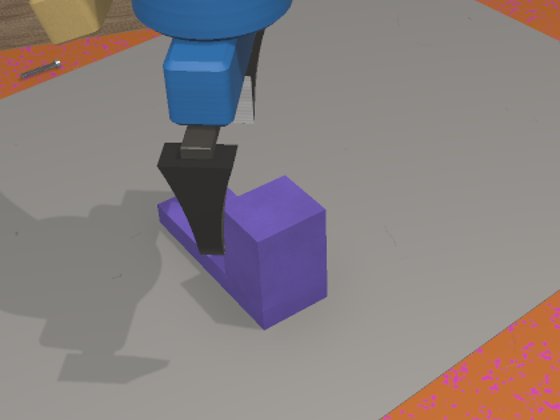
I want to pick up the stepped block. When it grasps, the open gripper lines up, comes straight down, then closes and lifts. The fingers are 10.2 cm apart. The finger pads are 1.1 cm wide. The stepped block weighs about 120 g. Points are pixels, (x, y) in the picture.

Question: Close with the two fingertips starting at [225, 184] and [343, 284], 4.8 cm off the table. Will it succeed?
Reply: Yes
